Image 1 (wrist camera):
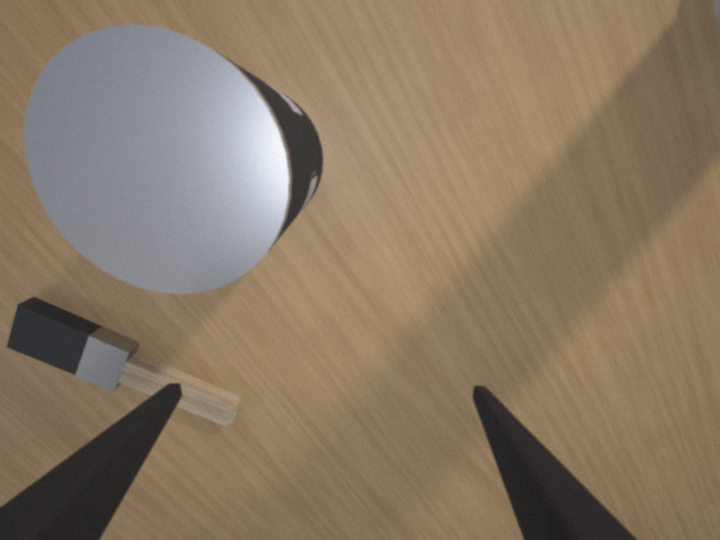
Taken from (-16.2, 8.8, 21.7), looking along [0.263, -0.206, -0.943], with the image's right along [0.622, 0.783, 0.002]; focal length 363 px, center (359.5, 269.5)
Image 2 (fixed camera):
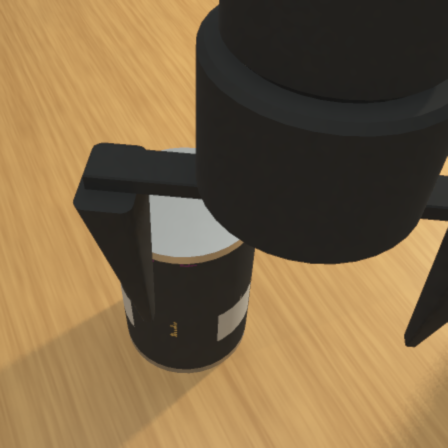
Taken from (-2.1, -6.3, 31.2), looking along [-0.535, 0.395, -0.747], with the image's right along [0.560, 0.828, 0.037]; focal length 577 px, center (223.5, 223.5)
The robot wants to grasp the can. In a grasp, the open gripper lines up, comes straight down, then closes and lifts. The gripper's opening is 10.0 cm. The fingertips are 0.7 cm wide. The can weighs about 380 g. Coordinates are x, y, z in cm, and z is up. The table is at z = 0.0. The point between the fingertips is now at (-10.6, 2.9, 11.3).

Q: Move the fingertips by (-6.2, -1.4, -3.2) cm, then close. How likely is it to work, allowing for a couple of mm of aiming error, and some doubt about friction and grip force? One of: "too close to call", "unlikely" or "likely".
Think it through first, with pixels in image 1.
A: Open fingertips: (73, 250) and (331, 253)
Their height above the table: 8.2 cm
Way in: clear.
The fingers overlap it by 2.8 cm from their tips.
They meet a corner or a slope.
That's too steep for friction to hold.
Answer: unlikely

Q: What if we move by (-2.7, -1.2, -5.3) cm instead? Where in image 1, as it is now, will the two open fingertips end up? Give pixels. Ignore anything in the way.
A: (173, 291) and (386, 293)

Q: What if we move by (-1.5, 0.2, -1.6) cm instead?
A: (173, 333) and (443, 335)

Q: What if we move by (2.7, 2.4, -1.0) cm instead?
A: (291, 384) and (558, 387)

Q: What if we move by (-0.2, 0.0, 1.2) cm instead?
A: (159, 410) and (481, 413)

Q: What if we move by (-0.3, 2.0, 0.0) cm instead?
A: (216, 352) and (519, 355)

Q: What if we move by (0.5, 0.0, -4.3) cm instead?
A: (233, 335) and (451, 337)

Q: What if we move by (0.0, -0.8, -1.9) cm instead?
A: (189, 369) and (441, 371)
